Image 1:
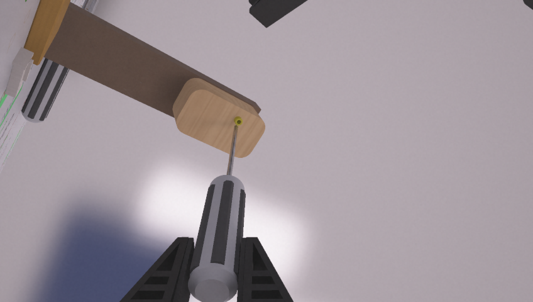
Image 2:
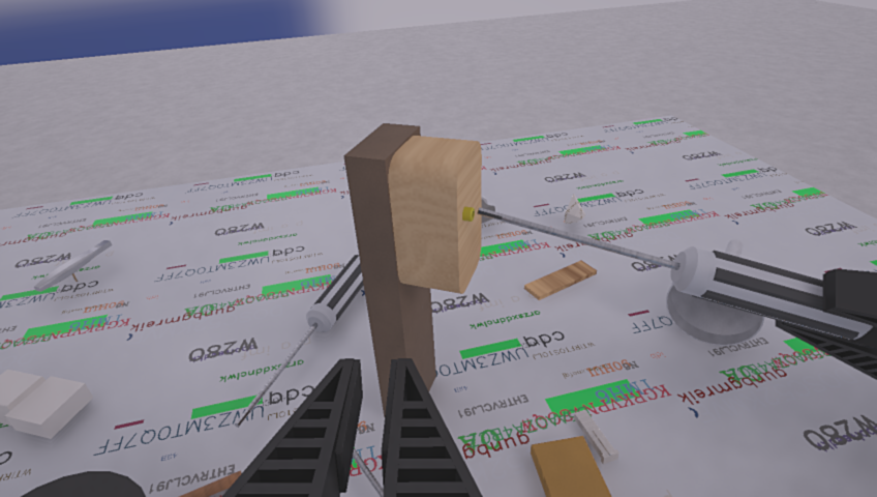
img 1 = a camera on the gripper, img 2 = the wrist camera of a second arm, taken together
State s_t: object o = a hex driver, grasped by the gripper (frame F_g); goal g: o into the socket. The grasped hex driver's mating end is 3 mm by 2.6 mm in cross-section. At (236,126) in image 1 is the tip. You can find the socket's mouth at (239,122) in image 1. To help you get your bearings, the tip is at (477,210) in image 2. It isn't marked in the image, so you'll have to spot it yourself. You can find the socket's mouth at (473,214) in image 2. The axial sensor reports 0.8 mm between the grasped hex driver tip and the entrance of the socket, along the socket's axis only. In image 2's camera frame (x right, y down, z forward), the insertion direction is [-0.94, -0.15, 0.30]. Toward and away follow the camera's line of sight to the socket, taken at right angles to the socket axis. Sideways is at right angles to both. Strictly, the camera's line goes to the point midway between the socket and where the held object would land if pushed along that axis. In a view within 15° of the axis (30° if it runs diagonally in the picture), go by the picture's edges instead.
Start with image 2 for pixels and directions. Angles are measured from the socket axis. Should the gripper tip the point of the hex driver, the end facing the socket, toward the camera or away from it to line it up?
Away from it
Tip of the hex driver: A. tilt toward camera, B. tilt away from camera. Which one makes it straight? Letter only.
B
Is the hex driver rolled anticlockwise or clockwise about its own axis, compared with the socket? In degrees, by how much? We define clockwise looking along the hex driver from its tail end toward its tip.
Hard to tell from this view: somewhere between 7° clockwise and 48° anticlockwise. A closer look or another angle would help.
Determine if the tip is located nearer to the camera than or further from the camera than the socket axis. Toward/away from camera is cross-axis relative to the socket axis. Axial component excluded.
further
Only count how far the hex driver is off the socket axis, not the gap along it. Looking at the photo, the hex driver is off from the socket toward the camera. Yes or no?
No
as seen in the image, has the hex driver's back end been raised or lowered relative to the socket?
it's been lowered.
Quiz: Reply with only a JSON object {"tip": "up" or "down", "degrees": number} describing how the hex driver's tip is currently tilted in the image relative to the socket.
{"tip": "up", "degrees": 8}
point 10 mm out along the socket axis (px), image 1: (242,127)
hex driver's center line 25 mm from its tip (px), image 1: (233,141)
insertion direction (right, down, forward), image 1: [-0.29, -0.44, 0.85]
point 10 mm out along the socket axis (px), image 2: (497,217)
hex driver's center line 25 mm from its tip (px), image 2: (538,227)
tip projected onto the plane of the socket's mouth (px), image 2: (475,210)
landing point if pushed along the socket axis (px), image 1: (235,126)
